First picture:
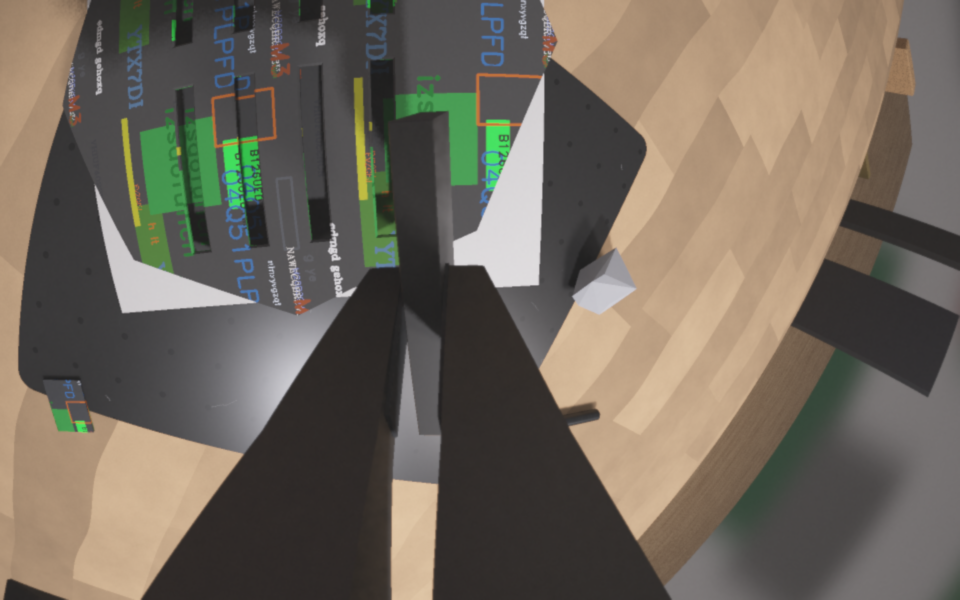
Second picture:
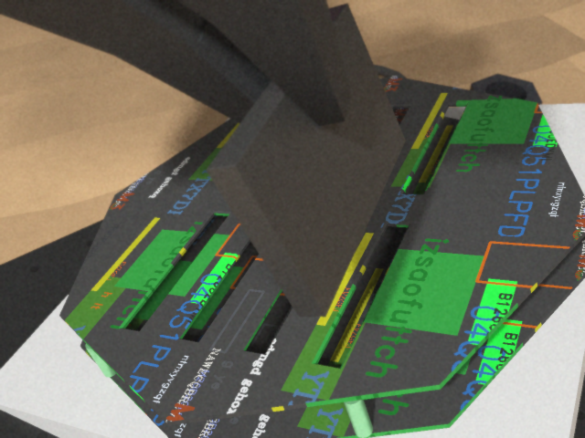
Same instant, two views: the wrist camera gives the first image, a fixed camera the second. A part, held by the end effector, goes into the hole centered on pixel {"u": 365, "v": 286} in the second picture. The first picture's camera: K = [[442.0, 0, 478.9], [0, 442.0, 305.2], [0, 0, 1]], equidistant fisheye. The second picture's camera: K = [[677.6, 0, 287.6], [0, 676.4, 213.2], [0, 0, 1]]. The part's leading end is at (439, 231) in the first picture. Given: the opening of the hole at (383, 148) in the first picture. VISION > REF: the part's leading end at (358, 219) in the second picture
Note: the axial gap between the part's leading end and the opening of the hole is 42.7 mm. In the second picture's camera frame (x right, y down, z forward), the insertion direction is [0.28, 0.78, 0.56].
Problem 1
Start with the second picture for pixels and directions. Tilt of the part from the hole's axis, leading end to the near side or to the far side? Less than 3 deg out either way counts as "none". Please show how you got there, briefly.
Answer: Leading end at (358, 219)
20 mm back along its center line: (324, 152)
If it were straight, that would be at (337, 148)
The difference has a component of 0.9 px to the far side
At about 2.31 px/mm, that's 0.9 / 2.31 = 0.4 mm
Its back end leans asin(0.4 / 20) = 1° that way, so its leading end points to the near side
Answer: none
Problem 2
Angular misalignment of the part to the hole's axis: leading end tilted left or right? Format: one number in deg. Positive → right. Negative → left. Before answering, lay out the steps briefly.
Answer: Leading end at (358, 219)
20 mm back along its center line: (324, 152)
If it were straight, that would be at (337, 148)
The difference has a component of 14.2 px left
At about 4.63 px/mm, that's 14.2 / 4.63 = 3.1 mm
Its back end leans asin(3.1 / 20) = 9° that way, so its leading end points right
Answer: 9
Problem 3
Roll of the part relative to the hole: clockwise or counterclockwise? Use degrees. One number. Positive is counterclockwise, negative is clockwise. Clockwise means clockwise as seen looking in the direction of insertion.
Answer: 1
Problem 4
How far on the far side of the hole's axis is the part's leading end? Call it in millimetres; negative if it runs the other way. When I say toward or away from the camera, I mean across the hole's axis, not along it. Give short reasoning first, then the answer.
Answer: Leading end at (358, 219), hole at (365, 286)
Gap along the axis ≈ 42.7 mm
Pushed straight in, it lands at (393, 342)
Its miss has a component of 61.4 px to the near side
Scale that way ≈ 2.5 px/mm
Offset = 61.4 / 2.5 = 24.6 mm
Answer: -24.6
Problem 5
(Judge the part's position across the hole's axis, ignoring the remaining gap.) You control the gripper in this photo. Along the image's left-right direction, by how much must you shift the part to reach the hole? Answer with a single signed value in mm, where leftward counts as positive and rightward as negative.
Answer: +3.0 mm
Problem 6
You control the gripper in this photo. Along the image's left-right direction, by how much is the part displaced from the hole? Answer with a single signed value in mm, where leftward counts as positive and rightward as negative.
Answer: -3.0 mm
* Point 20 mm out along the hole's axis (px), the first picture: (379, 151)
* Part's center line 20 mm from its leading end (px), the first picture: (432, 261)
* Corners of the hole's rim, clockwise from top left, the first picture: (369, 59), (392, 58), (399, 234), (377, 236)
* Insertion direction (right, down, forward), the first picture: [-0.15, -0.39, 0.91]
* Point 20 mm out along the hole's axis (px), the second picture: (350, 235)
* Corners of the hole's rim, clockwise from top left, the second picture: (386, 222), (408, 223), (339, 366), (314, 361)
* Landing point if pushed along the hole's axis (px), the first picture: (431, 202)
